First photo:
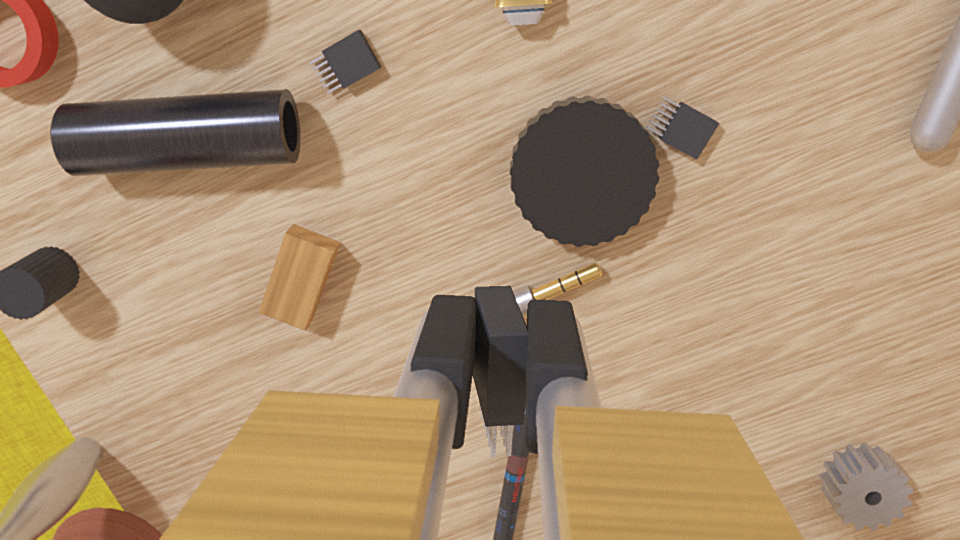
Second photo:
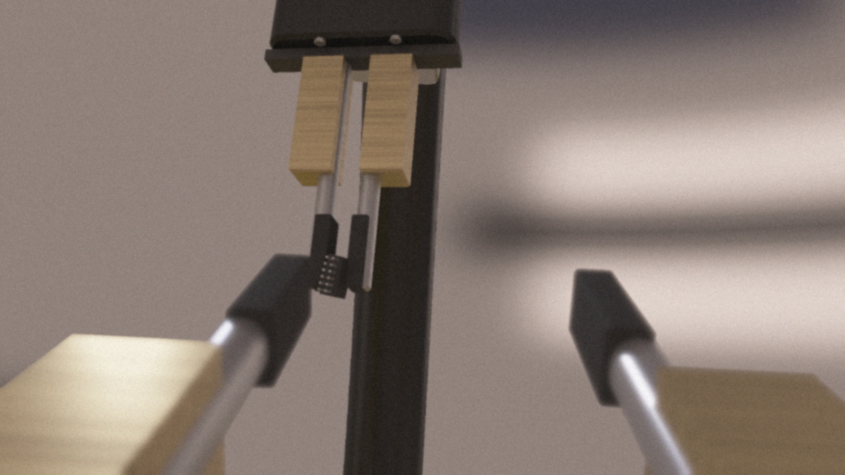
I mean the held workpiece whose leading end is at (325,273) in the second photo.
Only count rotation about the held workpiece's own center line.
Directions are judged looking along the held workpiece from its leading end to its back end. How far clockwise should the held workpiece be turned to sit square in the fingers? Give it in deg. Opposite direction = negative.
-11
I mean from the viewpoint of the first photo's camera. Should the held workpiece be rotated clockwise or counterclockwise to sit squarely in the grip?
clockwise
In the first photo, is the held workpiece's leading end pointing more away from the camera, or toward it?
away
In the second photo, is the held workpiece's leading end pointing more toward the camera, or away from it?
toward
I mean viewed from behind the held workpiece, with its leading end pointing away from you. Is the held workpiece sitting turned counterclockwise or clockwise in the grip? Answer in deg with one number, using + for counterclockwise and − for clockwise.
+11
